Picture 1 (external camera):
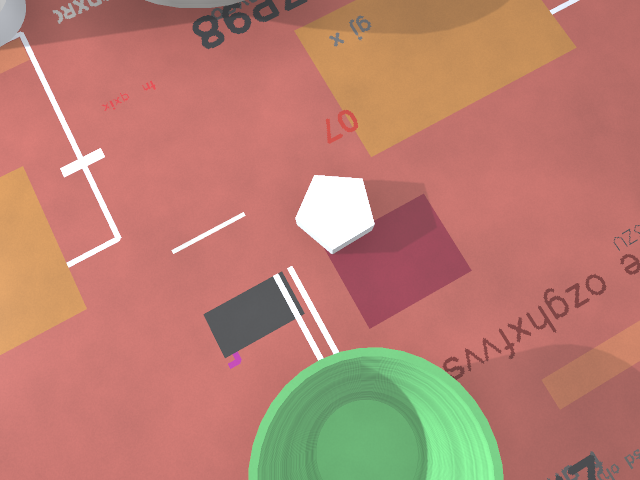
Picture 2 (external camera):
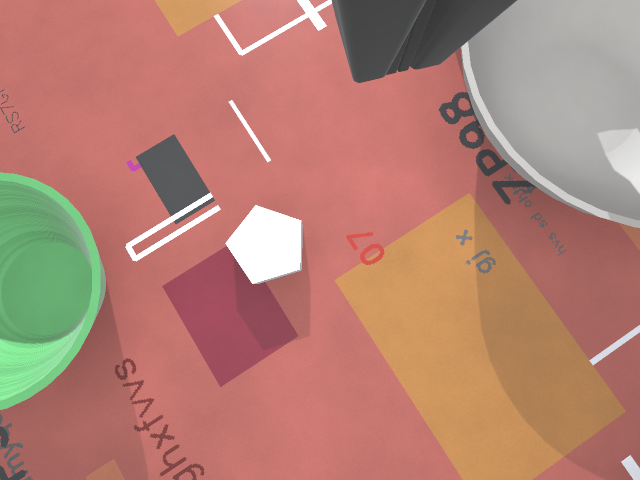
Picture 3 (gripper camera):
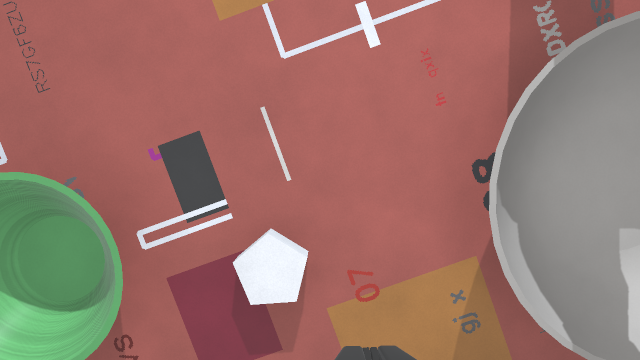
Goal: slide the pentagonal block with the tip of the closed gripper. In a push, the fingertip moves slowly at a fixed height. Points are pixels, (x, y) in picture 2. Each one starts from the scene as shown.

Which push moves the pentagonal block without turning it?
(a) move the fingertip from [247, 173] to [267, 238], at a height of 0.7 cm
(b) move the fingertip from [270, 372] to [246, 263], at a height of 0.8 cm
(a)

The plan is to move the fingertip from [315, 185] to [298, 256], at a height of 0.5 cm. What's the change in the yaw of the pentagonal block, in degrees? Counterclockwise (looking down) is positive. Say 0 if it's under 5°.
-52

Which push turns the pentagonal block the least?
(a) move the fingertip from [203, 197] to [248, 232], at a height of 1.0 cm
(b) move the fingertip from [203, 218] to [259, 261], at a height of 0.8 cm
(a)

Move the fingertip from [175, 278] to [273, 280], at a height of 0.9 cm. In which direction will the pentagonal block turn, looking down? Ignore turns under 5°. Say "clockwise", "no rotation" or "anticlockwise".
anticlockwise

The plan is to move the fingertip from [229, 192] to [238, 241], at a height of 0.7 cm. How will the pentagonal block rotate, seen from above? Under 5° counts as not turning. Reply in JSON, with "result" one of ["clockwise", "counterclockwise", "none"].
{"result": "counterclockwise"}

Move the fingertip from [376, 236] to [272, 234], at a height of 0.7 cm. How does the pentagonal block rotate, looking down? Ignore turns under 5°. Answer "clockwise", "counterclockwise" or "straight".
counterclockwise

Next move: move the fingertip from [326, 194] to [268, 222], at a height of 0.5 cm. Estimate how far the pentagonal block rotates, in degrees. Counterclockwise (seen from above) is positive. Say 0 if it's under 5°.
23

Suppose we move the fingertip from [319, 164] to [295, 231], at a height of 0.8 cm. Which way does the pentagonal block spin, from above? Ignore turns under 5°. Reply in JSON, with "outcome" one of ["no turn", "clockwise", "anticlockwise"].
{"outcome": "clockwise"}

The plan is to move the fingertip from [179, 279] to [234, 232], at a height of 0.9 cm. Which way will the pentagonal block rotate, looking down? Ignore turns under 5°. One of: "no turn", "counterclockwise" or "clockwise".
clockwise

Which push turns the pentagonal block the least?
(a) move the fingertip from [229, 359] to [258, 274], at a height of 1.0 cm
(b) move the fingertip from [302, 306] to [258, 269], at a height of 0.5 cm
(a)
